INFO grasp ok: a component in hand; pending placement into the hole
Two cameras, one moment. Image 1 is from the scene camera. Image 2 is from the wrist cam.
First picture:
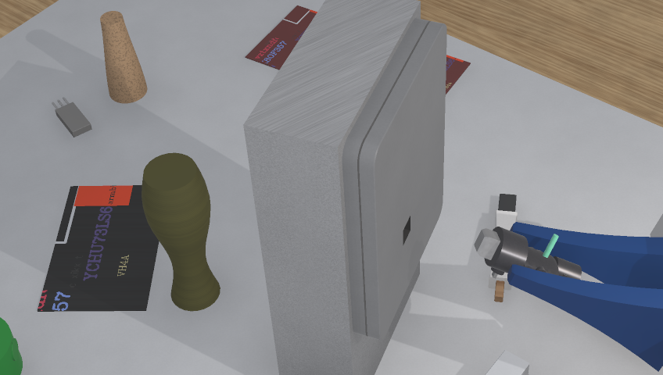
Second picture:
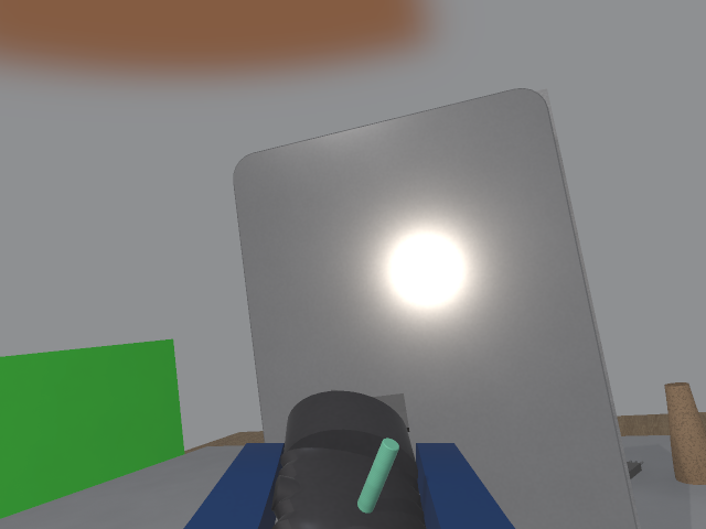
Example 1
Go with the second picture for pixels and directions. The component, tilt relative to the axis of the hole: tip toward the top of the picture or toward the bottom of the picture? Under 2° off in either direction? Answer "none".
up

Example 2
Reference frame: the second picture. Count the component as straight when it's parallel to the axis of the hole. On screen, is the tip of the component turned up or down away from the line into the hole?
up

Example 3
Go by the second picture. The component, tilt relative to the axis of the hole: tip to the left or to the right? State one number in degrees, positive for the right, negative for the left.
-16.4

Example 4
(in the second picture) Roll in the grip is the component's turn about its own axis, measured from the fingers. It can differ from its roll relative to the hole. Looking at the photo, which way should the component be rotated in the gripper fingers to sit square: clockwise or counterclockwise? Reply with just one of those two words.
counterclockwise

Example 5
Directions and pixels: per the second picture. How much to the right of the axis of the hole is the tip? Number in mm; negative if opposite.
-2.2

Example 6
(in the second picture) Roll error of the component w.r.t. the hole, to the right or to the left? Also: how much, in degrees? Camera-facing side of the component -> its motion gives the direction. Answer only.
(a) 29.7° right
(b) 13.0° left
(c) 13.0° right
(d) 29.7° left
a

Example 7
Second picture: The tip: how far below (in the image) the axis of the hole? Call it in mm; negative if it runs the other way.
-6.2

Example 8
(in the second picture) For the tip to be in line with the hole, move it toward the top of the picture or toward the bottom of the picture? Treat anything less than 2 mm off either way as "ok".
down
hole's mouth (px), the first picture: (406, 230)
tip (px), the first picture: (479, 240)
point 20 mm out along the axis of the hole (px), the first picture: (453, 242)
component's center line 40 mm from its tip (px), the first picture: (568, 274)
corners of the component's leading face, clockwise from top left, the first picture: (481, 229), (484, 236), (476, 251), (473, 244)
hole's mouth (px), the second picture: (388, 414)
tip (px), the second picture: (346, 410)
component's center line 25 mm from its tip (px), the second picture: (355, 513)
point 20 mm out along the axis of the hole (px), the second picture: (370, 433)
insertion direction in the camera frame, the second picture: [0.24, 0.10, 0.97]
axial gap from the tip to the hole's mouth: 30.7 mm
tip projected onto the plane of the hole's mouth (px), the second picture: (379, 387)
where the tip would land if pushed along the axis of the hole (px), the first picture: (405, 221)

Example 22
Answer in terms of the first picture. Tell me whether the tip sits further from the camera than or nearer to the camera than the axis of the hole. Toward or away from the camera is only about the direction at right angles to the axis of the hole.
nearer

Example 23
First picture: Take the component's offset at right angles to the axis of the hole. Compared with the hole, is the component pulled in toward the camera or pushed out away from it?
Pulled in
